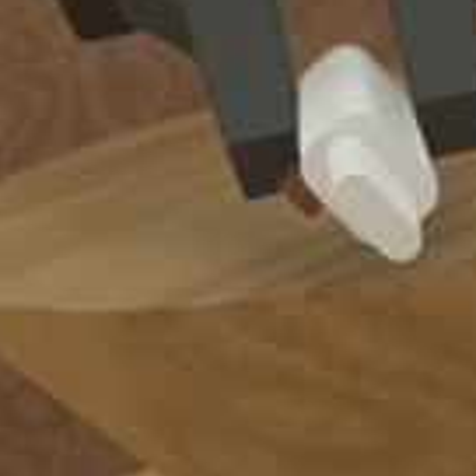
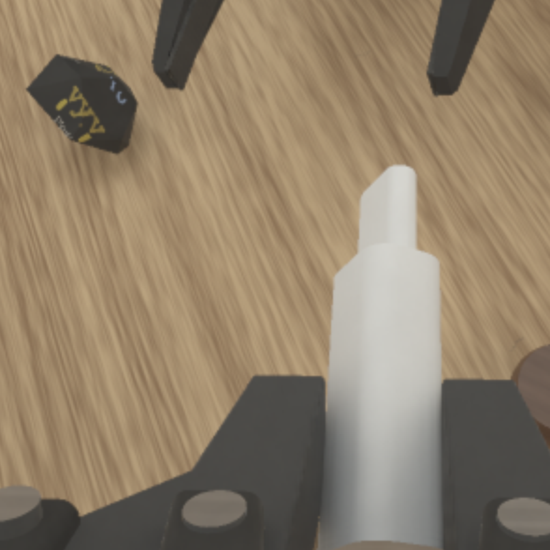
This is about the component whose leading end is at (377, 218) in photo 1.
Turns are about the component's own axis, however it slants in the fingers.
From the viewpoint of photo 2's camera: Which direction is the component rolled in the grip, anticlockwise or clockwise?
Clockwise
